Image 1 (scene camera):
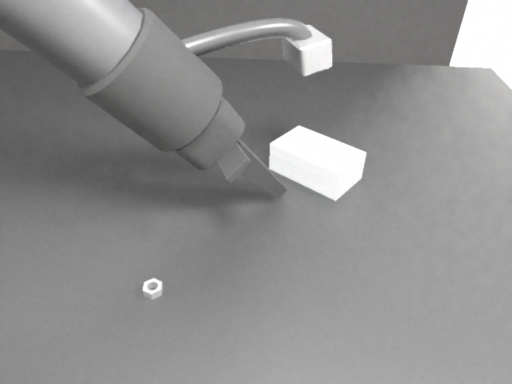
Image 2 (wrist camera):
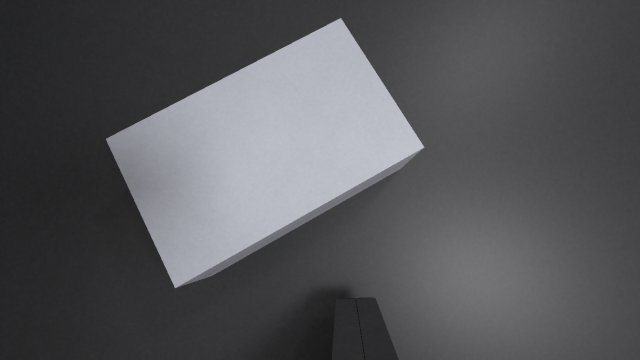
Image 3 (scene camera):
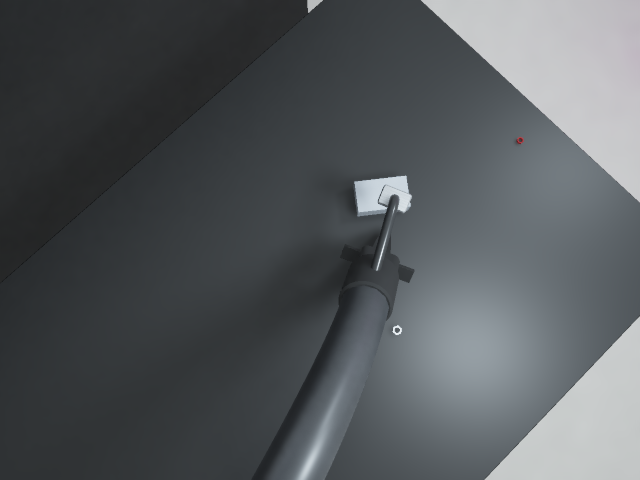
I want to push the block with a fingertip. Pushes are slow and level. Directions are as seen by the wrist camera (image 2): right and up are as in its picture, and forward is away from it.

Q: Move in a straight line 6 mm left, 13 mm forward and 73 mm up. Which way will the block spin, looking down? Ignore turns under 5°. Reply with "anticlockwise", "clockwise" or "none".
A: anticlockwise
